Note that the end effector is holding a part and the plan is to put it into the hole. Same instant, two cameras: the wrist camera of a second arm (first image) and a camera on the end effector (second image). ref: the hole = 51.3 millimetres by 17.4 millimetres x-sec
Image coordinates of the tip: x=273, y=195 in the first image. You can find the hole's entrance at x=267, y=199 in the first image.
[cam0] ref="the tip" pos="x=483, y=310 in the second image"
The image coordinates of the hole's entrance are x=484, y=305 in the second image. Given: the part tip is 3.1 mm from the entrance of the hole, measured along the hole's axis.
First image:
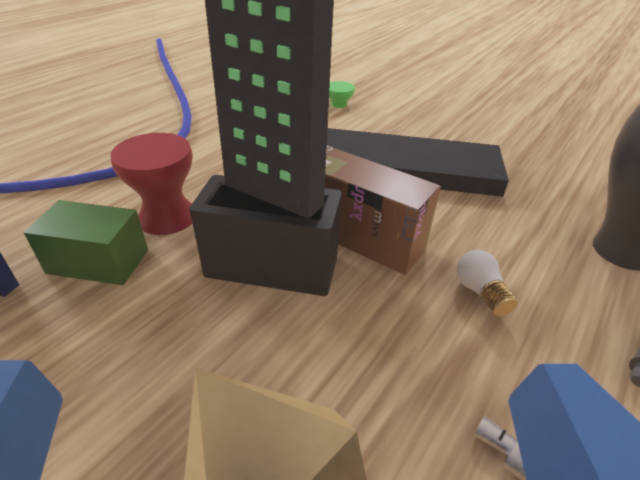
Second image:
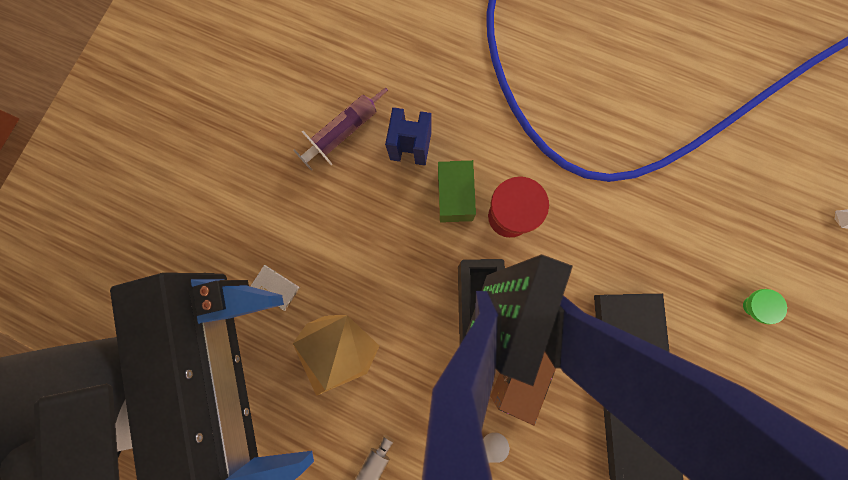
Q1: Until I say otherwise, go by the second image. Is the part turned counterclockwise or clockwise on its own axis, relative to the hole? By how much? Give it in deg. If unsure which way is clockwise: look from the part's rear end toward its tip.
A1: Clockwise, 21 degrees
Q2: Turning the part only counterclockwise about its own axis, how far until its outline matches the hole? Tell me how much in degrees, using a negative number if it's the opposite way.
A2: +21
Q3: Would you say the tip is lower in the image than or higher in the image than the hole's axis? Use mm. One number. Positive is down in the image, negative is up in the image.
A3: +3.0
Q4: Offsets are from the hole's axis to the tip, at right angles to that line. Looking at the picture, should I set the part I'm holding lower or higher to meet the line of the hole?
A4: higher
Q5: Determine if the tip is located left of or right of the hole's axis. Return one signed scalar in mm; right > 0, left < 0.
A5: -0.5
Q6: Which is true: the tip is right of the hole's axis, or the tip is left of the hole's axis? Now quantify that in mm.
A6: Left, 0.5 mm
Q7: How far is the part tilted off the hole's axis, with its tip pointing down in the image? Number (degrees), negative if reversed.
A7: 0
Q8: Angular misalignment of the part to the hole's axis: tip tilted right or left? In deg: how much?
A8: Left, 2 degrees
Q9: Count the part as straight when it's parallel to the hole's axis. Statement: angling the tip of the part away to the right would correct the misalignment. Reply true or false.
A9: true
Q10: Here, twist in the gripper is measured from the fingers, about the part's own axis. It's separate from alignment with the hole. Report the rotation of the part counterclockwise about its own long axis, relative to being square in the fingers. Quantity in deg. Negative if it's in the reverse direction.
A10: -21
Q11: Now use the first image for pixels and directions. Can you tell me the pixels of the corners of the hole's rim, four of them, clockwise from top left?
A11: x=220, y=182, x=326, y=196, x=319, y=218, x=206, y=203
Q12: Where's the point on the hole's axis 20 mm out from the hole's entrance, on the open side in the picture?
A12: x=265, y=161
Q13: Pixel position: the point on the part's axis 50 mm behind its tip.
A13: x=269, y=84
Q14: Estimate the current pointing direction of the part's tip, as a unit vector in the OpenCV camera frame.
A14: [-0.04, 0.78, 0.62]
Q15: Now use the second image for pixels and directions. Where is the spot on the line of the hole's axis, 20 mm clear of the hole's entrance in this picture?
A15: x=487, y=306
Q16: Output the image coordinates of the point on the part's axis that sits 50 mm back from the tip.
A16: x=497, y=312
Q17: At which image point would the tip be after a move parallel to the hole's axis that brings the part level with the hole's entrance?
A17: x=483, y=310
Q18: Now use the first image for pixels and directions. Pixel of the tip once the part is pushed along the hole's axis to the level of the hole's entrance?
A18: x=273, y=201
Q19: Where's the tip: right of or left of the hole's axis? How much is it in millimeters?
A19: Right, 2.7 mm
